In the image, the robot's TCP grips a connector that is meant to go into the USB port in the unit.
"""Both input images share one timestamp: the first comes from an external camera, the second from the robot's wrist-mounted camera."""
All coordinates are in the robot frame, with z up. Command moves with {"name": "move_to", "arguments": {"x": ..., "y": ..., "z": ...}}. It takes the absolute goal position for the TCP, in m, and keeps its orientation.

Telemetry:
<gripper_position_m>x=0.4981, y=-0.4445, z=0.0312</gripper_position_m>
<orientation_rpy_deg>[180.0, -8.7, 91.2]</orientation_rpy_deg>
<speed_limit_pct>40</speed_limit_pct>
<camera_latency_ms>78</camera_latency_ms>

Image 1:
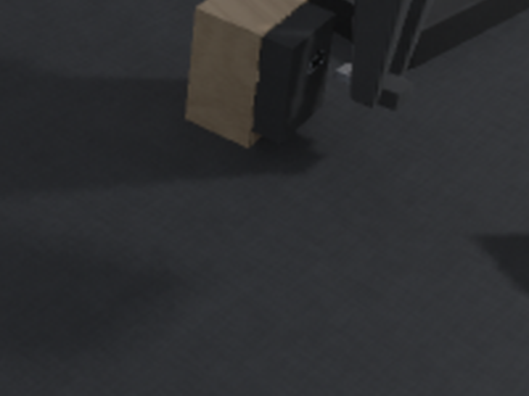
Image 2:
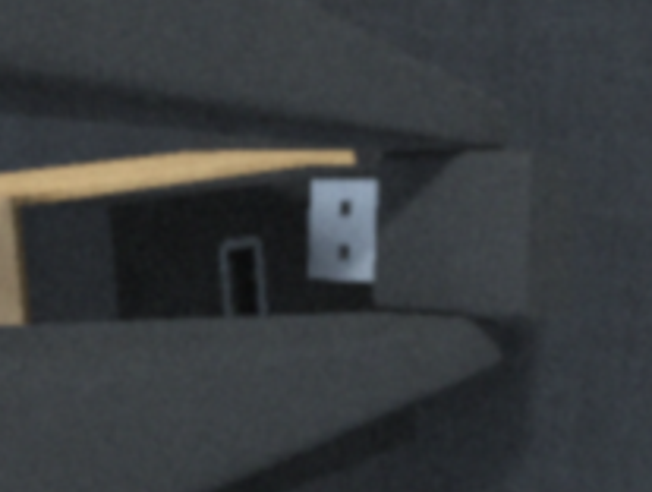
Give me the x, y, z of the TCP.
x=0.4981, y=-0.4445, z=0.0312
